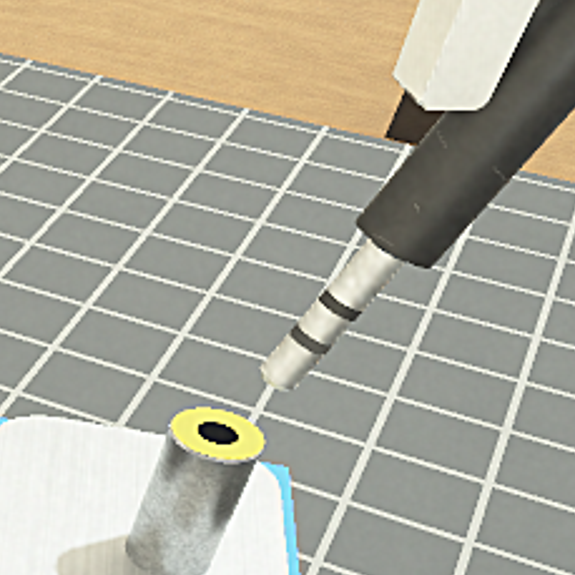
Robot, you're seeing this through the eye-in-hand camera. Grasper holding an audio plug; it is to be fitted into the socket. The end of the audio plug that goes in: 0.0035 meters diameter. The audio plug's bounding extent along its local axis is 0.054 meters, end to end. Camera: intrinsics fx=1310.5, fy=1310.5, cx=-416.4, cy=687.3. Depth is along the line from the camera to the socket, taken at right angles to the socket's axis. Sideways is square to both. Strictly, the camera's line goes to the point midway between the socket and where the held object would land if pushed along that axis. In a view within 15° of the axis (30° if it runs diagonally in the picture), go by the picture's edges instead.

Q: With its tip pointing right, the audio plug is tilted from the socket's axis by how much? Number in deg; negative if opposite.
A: -17

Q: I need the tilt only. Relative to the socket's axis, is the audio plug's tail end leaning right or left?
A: Right

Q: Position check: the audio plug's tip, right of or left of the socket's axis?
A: Right

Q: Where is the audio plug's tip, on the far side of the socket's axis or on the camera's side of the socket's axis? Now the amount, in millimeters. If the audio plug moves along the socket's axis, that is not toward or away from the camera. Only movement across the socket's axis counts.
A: Camera's side, 3.9 mm

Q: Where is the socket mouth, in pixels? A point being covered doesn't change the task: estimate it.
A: x=217, y=433

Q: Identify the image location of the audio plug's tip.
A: x=273, y=382

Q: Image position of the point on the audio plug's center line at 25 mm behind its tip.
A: x=503, y=115

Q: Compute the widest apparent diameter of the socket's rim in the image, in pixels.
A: 43 px

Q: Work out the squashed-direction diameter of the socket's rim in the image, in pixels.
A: 21 px

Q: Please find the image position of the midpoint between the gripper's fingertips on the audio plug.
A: x=551, y=100

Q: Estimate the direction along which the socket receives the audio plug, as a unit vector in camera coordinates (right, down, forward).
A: [0.00, 0.70, 0.71]

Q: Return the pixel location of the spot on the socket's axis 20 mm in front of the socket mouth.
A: x=299, y=236

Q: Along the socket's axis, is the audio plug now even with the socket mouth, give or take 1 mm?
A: No

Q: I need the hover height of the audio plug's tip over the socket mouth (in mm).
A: 8.7 mm

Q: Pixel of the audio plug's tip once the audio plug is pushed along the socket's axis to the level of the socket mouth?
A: x=238, y=462

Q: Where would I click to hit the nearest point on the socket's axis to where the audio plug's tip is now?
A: x=250, y=353
